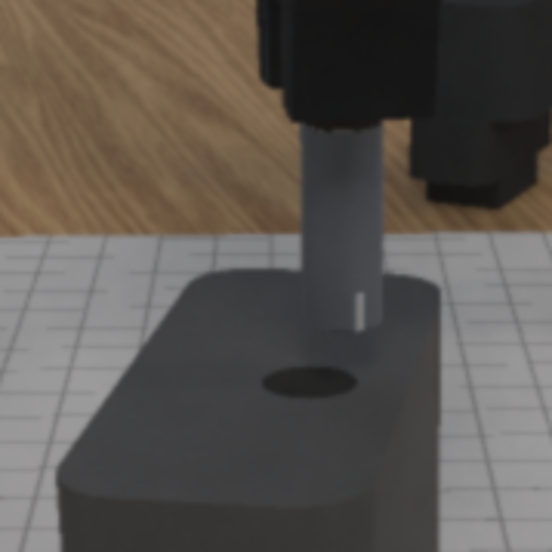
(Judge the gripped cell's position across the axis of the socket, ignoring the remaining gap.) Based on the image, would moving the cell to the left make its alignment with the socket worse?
No
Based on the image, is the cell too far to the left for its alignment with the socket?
No
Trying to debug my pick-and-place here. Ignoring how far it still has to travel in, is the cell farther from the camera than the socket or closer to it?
Farther
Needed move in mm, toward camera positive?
3.7 mm
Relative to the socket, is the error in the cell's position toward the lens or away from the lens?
Away from the lens
